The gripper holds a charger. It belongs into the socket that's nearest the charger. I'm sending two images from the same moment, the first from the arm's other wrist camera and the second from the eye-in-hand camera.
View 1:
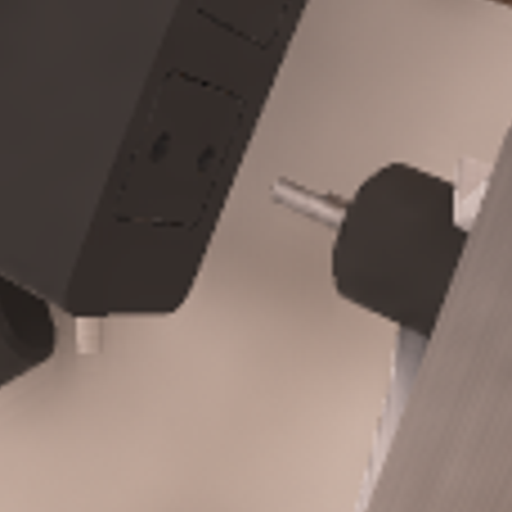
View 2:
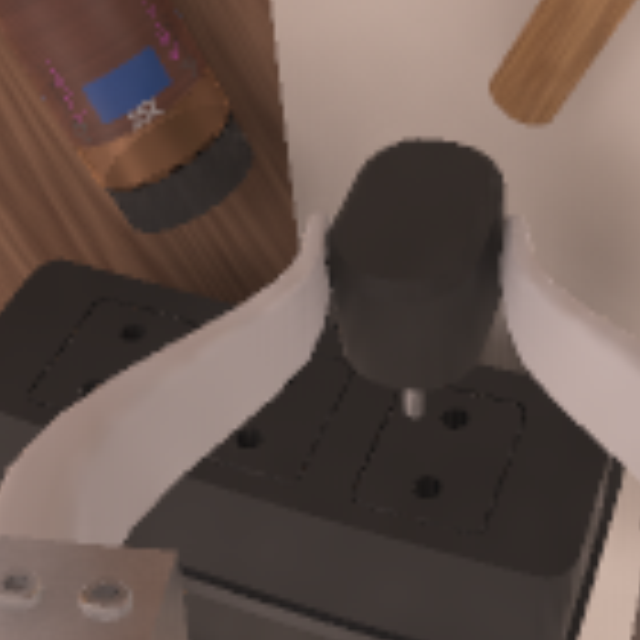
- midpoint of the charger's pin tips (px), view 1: [301, 196]
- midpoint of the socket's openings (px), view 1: [183, 154]
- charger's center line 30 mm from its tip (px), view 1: [442, 258]
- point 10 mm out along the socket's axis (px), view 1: [226, 173]
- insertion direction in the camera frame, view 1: [-0.89, -0.36, 0.28]
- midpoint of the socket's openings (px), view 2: [441, 452]
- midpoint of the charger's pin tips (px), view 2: [431, 369]
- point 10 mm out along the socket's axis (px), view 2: [441, 422]
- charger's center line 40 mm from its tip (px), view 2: [417, 230]
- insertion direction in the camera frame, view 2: [0.04, 0.79, 0.61]
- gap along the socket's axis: 25.7 mm
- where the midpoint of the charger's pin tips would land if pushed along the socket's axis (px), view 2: [432, 449]
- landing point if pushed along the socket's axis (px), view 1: [187, 145]
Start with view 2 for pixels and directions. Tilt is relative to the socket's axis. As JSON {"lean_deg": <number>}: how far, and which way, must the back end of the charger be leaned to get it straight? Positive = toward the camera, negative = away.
{"lean_deg": -6.4}
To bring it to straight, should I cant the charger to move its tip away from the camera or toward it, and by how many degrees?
Tip toward the camera, 6.4°
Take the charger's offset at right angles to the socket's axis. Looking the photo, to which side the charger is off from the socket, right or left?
Left
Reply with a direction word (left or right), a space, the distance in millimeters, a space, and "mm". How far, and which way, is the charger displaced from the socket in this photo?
left 1.8 mm
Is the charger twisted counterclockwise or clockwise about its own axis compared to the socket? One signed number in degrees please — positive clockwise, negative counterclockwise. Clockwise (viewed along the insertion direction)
0.2
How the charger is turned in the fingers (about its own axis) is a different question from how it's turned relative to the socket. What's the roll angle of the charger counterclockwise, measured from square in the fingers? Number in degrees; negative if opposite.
-17.9
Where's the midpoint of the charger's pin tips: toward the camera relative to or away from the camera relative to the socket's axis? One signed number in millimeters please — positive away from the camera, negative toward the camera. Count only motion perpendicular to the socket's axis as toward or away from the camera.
0.6
